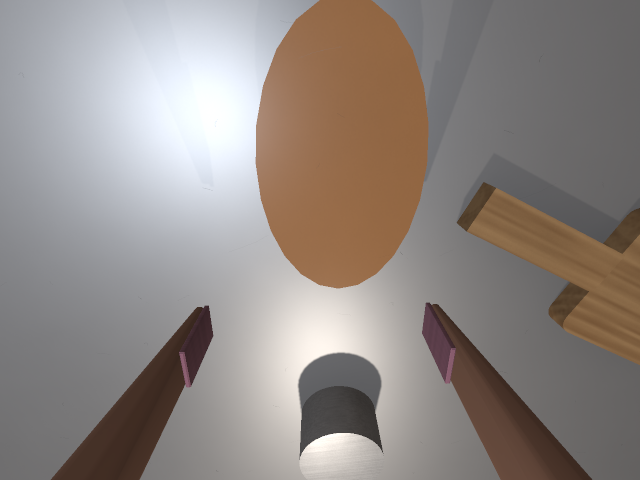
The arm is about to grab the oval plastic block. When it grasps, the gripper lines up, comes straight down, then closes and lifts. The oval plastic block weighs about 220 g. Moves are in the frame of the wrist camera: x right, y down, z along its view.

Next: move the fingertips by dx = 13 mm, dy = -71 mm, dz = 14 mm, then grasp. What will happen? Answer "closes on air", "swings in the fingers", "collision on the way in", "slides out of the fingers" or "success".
success

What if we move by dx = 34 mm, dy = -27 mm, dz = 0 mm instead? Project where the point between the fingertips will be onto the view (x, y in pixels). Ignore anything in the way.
(392, 258)

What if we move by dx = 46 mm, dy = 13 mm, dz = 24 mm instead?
(406, 332)

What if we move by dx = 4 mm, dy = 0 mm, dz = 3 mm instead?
(326, 317)

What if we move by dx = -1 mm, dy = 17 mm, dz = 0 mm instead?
(315, 356)

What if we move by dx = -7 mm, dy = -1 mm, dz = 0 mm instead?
(301, 316)

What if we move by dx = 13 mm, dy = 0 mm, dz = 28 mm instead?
(342, 306)

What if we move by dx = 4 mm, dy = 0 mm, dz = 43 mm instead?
(325, 301)
